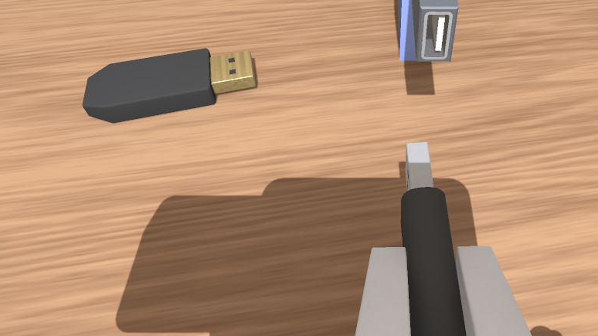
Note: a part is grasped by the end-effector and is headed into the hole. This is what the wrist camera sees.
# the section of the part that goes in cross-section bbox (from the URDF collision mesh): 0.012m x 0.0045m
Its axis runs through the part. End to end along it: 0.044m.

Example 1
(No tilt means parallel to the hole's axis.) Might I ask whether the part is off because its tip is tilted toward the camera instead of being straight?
Yes
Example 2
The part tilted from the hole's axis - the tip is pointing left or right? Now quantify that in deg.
3° left
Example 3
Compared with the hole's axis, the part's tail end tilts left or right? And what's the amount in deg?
3° right
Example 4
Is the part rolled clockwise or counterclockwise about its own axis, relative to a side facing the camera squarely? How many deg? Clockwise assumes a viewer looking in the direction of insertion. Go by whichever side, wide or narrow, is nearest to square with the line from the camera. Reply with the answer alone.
5° clockwise
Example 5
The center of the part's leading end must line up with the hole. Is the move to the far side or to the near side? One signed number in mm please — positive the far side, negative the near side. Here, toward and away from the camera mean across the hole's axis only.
-14.6
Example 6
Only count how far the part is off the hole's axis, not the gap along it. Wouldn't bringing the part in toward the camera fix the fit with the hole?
Yes
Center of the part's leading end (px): (415, 157)
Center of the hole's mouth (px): (436, 36)
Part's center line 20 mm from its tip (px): (426, 245)
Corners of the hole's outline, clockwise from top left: (427, 14), (449, 14), (444, 57), (424, 56)
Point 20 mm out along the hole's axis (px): (444, 100)
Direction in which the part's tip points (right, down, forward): [-0.07, -0.78, 0.62]
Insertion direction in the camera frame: [-0.01, -0.74, 0.68]
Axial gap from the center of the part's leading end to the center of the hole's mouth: 22.5 mm
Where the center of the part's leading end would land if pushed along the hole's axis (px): (411, 84)
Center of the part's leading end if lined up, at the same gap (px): (445, 109)
